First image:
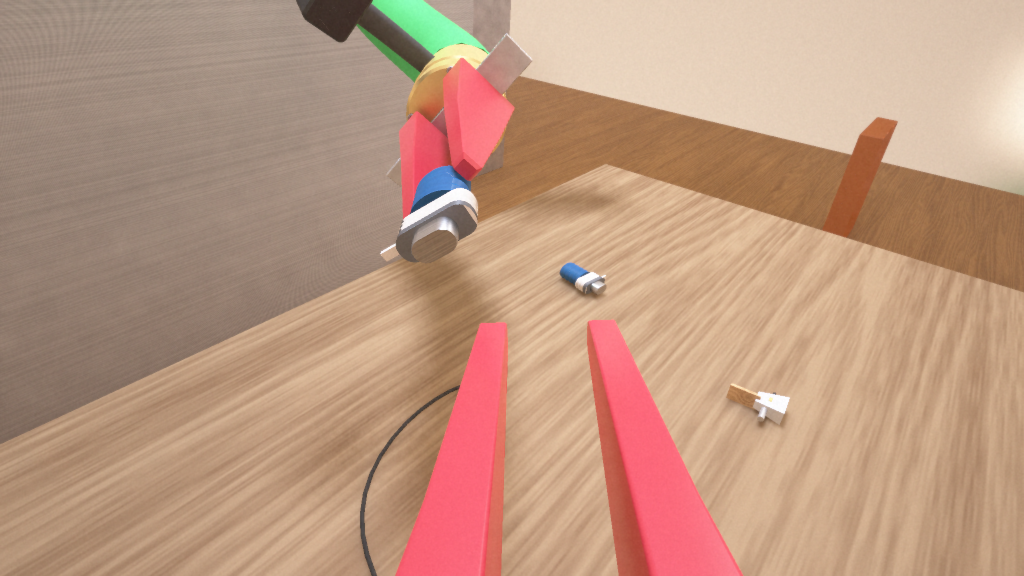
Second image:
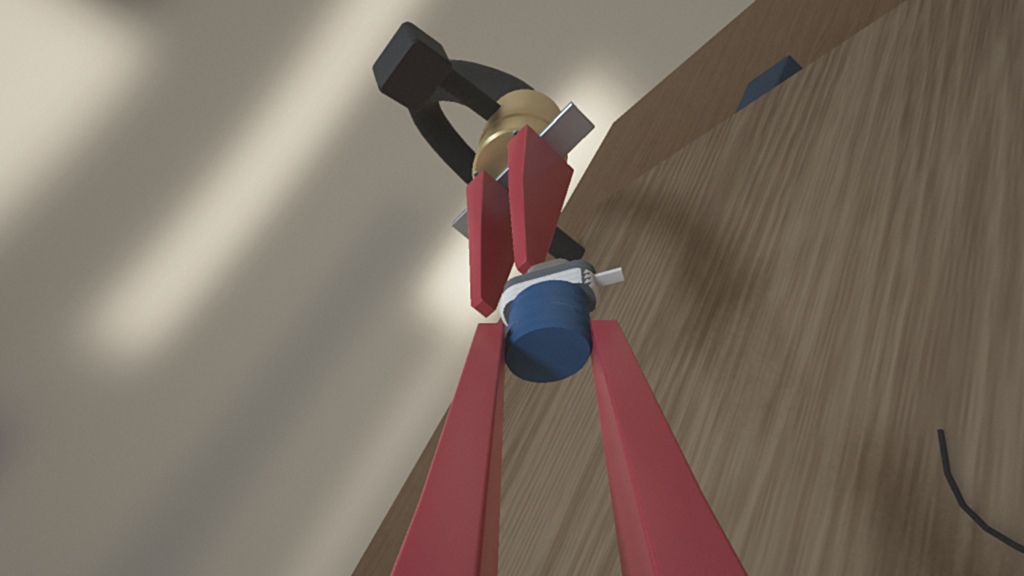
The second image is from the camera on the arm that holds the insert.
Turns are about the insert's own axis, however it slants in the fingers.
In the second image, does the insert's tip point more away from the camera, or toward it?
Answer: Away
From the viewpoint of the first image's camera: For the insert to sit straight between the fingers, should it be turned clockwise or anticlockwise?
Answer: Anticlockwise
